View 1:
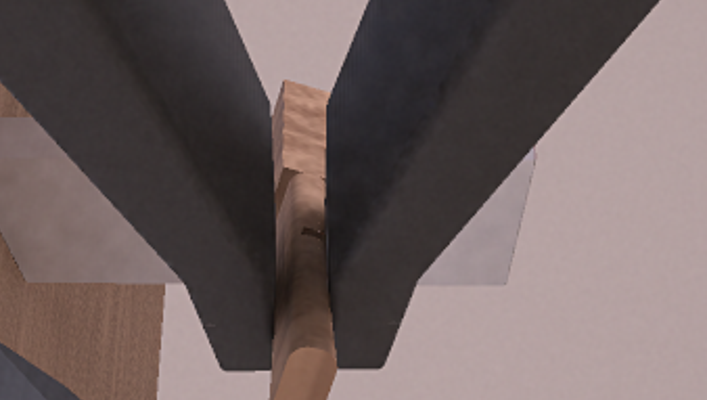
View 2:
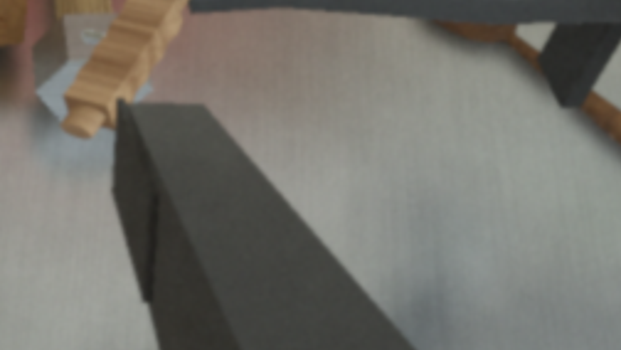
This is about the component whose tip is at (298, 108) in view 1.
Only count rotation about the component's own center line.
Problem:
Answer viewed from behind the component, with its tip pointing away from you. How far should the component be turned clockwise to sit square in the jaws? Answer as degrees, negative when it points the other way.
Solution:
-18
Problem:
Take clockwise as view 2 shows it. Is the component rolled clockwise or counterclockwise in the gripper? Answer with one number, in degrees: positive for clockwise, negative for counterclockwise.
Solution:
-18
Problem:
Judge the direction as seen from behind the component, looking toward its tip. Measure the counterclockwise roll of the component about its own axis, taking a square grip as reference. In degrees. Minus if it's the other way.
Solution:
-18
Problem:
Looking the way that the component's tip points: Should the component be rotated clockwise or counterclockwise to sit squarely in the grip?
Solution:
Counterclockwise
